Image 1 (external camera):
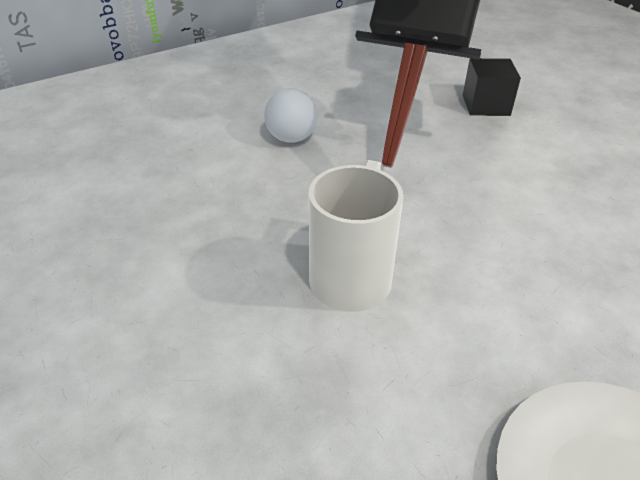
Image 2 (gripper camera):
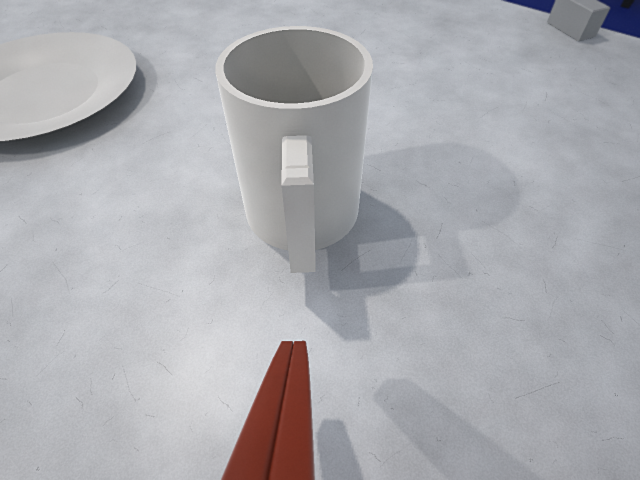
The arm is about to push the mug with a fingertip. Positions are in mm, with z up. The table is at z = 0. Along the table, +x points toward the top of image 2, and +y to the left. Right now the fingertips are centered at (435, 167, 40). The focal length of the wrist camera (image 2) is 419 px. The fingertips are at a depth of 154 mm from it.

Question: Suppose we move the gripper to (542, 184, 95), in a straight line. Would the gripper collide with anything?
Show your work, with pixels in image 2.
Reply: Path of the gripper's tip: (294, 354) to (258, 61)
Height above the table: 40 mm to 95 mm
After 54 mm, a finger hits the mug at (283, 203).
Answer: Yes.

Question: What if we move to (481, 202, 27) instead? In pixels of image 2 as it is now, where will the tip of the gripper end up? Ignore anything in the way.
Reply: (224, 269)

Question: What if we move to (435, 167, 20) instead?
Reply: (296, 374)

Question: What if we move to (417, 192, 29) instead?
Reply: (225, 412)

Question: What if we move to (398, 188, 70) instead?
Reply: (203, 443)

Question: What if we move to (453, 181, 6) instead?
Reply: (269, 347)

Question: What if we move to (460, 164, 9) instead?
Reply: (308, 329)
